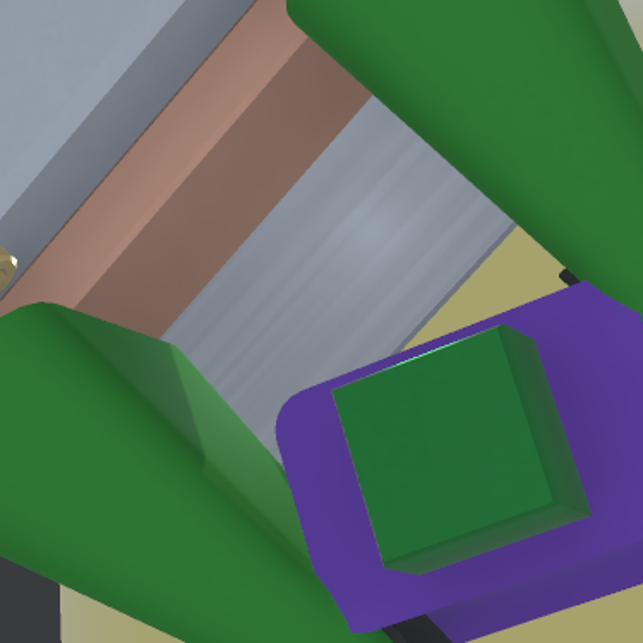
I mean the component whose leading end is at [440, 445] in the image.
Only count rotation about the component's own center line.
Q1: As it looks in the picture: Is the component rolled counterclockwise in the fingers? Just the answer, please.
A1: no
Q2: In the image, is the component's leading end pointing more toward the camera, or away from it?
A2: toward
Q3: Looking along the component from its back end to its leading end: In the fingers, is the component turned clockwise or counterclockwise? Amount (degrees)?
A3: counterclockwise, 27°
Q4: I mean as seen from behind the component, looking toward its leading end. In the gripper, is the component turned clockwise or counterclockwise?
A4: counterclockwise
